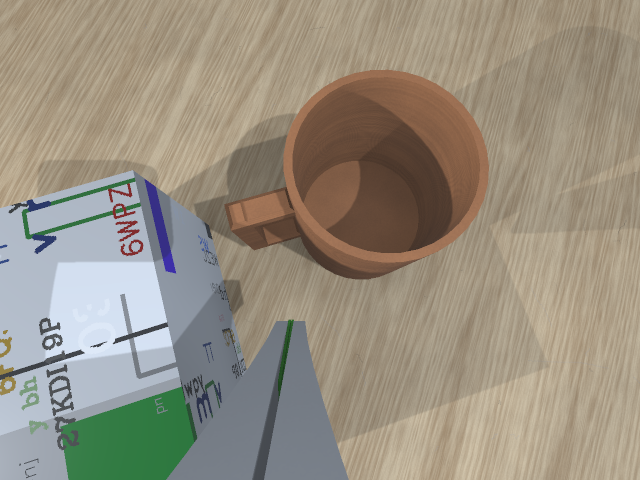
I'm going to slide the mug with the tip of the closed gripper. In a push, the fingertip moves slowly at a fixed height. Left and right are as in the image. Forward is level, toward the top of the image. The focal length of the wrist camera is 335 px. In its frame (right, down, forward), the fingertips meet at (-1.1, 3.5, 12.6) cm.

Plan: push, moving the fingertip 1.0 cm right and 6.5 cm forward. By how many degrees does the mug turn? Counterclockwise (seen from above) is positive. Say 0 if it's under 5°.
-25

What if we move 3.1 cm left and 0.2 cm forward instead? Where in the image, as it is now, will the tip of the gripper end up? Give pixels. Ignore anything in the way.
(209, 328)

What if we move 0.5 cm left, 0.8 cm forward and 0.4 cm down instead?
(279, 311)
